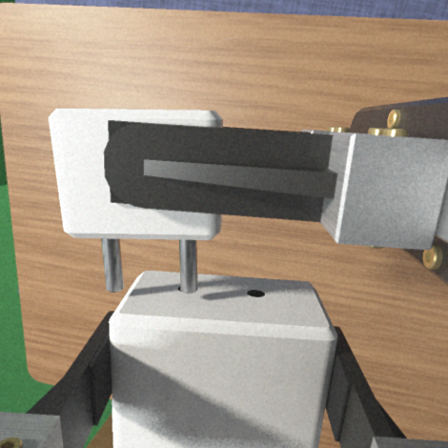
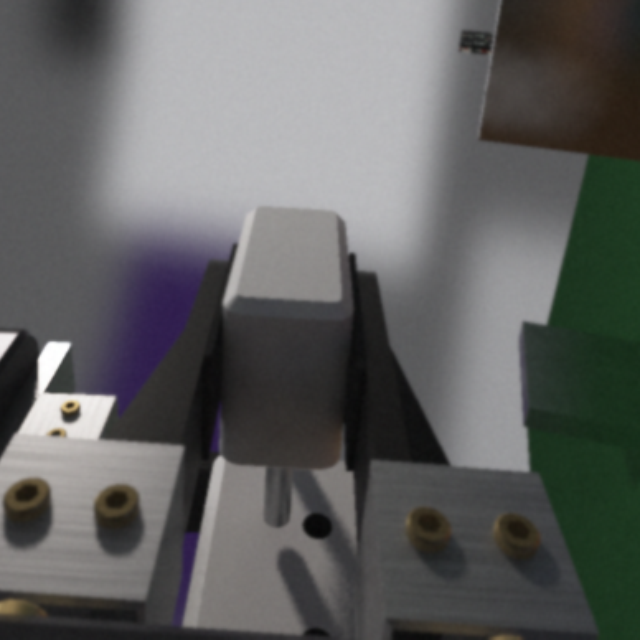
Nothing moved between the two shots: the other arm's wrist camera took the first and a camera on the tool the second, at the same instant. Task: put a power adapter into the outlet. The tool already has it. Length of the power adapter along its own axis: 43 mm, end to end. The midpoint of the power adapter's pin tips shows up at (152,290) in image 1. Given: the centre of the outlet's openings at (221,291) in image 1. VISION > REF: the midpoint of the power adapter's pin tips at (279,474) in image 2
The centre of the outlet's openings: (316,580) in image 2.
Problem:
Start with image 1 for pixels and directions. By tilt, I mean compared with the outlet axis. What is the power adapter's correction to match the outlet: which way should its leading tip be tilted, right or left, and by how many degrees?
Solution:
Left, 3 degrees

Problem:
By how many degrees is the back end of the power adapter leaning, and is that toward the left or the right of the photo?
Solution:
3°, toward the left.

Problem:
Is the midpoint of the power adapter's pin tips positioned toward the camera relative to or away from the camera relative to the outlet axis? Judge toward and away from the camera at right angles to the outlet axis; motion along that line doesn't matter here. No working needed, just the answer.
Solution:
toward

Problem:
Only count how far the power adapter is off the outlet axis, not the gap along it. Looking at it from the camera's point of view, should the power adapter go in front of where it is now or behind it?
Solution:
behind

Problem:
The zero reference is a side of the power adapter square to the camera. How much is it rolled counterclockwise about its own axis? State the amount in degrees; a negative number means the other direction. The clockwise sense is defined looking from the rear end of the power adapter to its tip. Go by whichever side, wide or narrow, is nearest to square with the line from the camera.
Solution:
-13

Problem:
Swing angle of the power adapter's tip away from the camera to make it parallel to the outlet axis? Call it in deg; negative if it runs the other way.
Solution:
-1

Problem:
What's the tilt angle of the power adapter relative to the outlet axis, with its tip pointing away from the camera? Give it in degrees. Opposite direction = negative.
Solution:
1
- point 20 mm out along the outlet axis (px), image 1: (226,220)
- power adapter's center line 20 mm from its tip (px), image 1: (147,214)
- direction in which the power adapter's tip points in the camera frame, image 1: [-0.01, 0.94, 0.33]
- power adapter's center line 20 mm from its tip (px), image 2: (285,376)
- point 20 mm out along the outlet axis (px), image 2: (328,478)
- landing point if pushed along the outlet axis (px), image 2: (279,482)
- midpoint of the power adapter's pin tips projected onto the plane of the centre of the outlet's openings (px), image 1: (152,297)
